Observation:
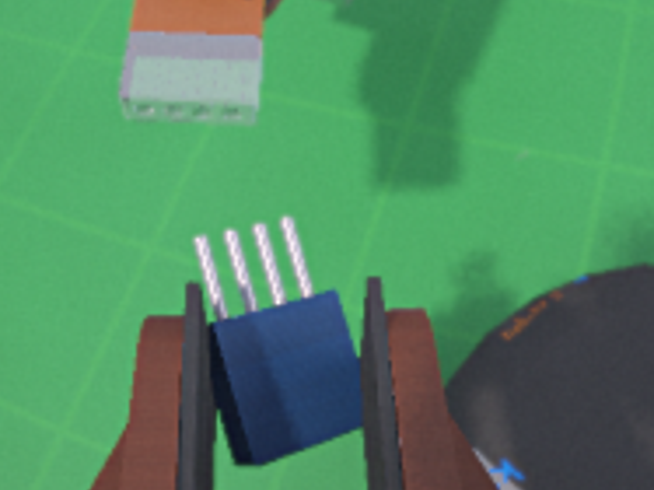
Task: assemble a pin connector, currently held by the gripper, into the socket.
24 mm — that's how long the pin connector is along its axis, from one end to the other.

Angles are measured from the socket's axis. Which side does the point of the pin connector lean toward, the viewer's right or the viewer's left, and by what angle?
The viewer's left, 20°
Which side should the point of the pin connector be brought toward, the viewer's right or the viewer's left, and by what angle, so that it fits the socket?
The viewer's right, 20°
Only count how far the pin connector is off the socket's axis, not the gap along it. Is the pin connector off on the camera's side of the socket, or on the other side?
the camera's side
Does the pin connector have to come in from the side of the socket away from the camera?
No
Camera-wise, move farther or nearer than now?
Farther
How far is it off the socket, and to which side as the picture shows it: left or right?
7 mm to the right
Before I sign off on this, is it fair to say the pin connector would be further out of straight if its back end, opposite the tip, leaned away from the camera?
Yes
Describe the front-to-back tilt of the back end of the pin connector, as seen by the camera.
Leaning away from the camera
